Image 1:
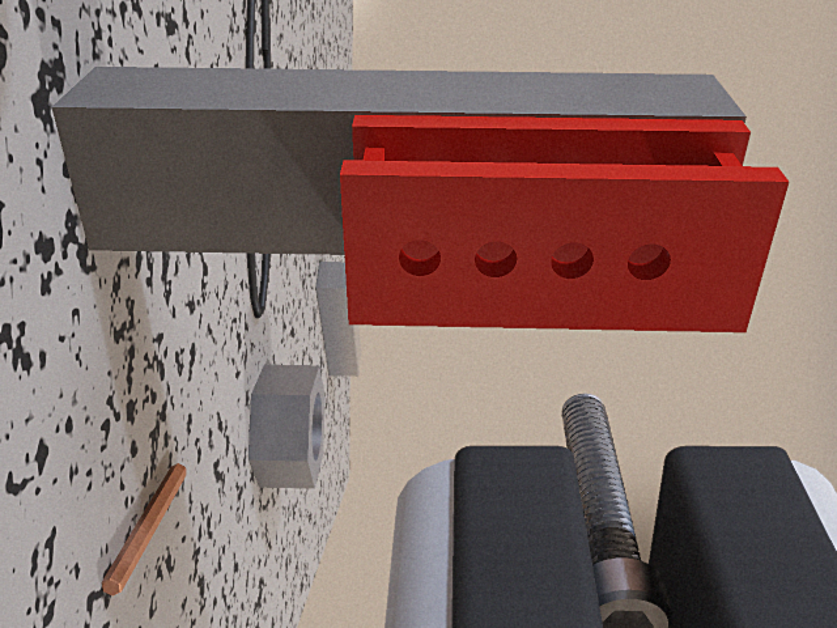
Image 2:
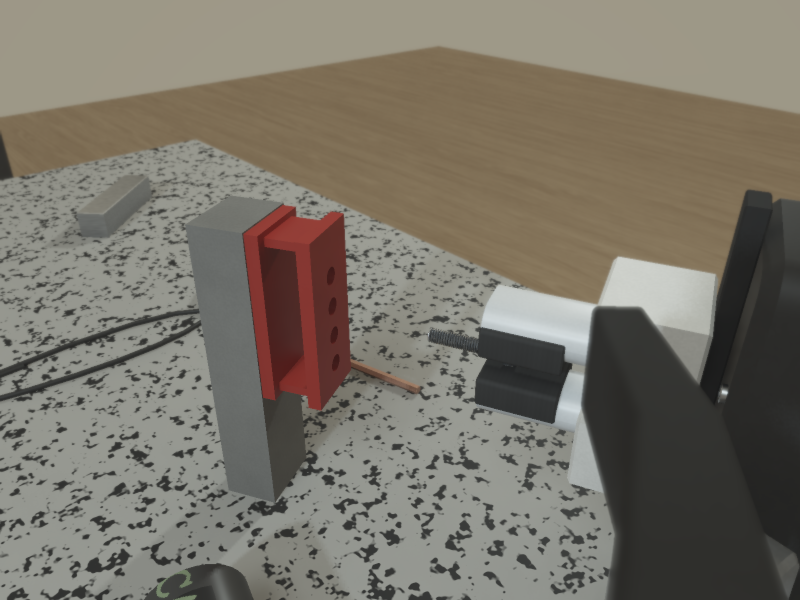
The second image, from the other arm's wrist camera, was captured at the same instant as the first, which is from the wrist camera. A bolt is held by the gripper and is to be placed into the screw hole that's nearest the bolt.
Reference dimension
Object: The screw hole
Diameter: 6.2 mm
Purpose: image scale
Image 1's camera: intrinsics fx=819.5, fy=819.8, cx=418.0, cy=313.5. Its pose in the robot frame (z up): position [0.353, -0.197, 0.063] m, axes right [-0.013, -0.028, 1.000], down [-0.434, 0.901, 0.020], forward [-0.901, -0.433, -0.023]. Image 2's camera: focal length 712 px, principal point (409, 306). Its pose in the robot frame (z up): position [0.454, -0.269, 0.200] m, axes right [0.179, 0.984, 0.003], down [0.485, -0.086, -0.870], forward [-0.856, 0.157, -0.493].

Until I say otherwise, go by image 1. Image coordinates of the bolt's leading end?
(583, 409)

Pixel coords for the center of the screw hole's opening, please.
(572, 261)

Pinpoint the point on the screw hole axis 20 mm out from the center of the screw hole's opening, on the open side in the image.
(591, 342)

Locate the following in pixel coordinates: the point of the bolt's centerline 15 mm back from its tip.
(602, 506)

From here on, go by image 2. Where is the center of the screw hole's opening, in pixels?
(332, 306)

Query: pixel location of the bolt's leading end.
(430, 334)

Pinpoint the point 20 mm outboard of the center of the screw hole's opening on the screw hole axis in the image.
(389, 316)

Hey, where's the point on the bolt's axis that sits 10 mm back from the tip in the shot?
(459, 341)

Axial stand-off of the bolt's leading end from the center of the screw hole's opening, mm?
34.4 mm

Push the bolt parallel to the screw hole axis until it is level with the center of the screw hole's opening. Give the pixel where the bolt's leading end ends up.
(331, 316)

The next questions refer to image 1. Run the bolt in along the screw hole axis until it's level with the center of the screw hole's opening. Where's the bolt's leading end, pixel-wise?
(551, 252)

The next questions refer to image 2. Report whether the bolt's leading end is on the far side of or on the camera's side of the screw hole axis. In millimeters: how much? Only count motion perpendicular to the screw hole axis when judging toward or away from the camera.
0.6 mm to the far side

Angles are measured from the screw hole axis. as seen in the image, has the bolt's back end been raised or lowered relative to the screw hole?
it's been lowered.

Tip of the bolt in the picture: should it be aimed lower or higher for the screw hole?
lower

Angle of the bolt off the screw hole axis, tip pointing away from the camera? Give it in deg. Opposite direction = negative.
+2

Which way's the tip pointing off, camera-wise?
Away from the camera.

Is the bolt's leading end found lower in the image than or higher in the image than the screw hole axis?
lower

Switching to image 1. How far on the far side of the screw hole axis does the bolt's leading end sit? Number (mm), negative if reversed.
-2.2

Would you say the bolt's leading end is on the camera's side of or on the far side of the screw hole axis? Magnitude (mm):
2.2 mm to the camera's side
